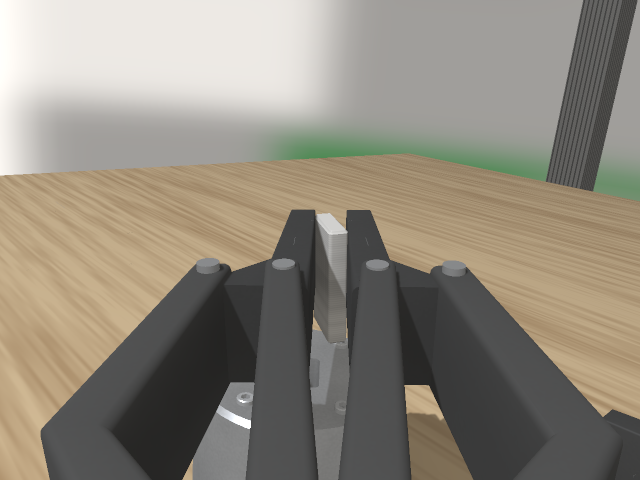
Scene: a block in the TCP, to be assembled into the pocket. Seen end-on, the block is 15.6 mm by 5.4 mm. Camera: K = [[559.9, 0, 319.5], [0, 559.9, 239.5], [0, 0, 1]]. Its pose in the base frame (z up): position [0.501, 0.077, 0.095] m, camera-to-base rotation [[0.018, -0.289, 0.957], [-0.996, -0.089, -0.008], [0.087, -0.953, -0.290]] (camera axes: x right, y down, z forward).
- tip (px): [329, 330]
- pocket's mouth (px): [308, 371]
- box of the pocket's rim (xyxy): [295, 357, 319, 387]
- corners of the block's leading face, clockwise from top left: [316, 319], [328, 318], [343, 341], [330, 343]
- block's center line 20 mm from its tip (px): [330, 265]
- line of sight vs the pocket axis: 59.8 degrees
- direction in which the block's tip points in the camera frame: [0.00, 0.94, 0.35]
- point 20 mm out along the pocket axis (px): [313, 311]
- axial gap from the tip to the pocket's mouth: 17.1 mm
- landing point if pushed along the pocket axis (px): [324, 382]

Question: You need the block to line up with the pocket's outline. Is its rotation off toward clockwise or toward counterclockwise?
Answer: It's off toward counterclockwise.

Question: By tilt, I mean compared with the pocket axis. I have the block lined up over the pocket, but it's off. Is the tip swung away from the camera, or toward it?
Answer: Away from the camera.

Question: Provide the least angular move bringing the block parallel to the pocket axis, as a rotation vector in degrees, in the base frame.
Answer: [5, 4, 0]

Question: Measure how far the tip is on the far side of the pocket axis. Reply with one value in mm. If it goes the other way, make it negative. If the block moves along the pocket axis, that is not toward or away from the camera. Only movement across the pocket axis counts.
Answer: -5.4

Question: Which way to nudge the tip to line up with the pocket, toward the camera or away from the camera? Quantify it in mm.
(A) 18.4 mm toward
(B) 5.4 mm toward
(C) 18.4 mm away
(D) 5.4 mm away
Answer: D

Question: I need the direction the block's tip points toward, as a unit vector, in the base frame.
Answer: [0.07, -0.08, -0.99]

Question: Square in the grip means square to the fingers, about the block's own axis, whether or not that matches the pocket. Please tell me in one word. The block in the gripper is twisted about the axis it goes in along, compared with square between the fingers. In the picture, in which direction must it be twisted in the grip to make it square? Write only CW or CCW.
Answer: CW

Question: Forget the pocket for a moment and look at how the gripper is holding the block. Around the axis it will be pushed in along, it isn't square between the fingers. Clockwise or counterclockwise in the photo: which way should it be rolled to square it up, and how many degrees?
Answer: clockwise, 16.7 degrees

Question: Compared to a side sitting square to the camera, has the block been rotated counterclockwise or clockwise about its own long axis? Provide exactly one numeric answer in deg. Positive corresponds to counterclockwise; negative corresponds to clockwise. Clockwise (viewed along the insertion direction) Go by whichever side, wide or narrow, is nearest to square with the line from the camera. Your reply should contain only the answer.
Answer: 16.7
